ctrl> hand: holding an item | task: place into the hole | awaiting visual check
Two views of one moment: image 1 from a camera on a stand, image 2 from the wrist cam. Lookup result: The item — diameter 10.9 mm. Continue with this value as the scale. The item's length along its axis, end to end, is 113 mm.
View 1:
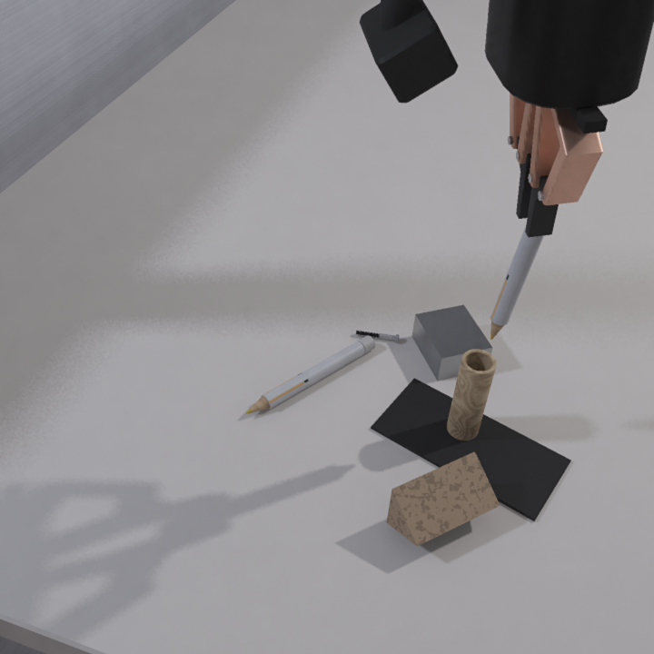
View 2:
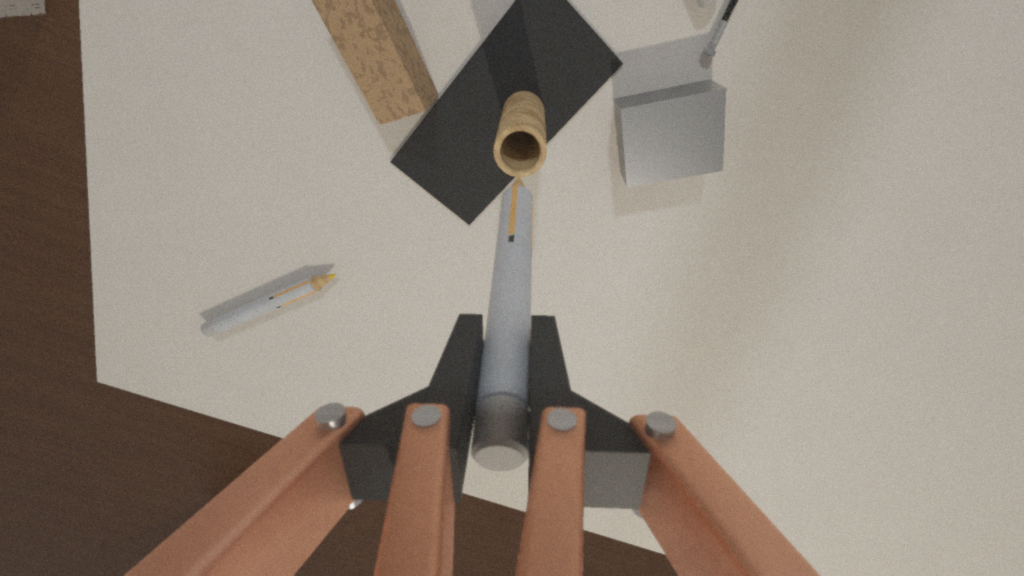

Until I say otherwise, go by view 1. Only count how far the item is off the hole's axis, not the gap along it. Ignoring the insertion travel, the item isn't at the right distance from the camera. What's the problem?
It's too far from the camera.
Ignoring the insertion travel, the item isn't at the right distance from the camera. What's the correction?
Bring it closer to the camera.
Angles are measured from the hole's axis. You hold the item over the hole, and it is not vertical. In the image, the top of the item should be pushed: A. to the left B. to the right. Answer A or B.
A
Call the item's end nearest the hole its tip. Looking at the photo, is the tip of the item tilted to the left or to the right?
To the left.
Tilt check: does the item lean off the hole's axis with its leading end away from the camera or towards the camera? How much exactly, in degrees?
towards, 3°
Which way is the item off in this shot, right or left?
It's off to the right.
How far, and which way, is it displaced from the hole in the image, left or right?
3.8 mm right
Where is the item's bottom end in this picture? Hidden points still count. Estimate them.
[491, 339]
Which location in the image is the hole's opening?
[479, 360]
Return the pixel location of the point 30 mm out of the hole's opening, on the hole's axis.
[488, 325]
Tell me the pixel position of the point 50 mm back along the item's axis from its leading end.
[517, 274]
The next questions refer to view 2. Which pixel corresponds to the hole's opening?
[520, 151]
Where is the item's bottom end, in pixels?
[518, 178]
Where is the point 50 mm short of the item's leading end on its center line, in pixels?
[513, 257]
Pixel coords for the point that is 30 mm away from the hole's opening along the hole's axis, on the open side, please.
[517, 178]
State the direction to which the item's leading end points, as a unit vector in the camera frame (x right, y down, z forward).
[0.04, -0.64, 0.77]
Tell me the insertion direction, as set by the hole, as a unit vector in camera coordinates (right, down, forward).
[0.03, -0.55, 0.83]
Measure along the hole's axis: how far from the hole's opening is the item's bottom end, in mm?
18.2 mm
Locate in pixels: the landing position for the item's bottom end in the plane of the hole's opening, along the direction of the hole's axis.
[520, 162]
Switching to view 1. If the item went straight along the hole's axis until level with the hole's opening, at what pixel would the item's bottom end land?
[485, 360]
